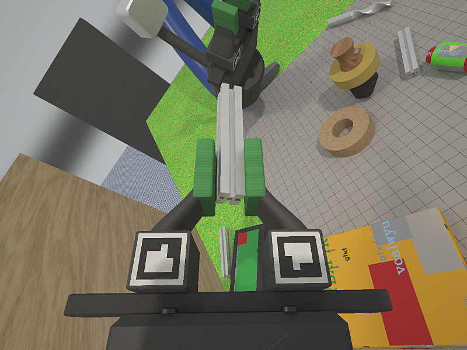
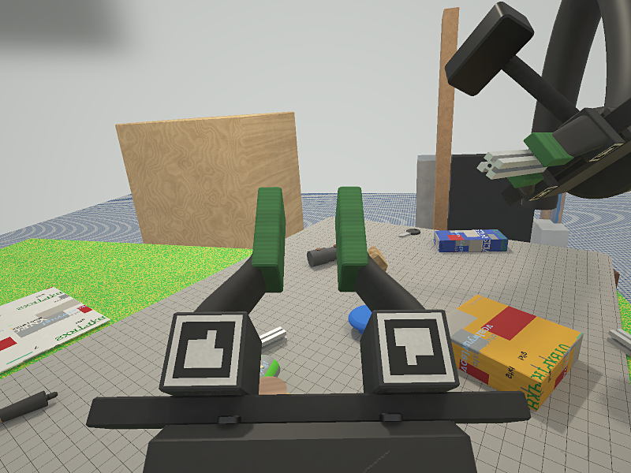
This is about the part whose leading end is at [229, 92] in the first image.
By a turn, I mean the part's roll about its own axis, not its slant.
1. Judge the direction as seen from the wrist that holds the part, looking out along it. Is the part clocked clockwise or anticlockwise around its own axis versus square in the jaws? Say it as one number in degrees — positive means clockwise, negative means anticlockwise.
16

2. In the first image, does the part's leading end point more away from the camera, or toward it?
away

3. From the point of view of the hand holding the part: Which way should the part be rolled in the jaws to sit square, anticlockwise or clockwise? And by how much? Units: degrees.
16° anticlockwise

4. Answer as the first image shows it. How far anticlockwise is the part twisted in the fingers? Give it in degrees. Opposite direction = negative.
-16
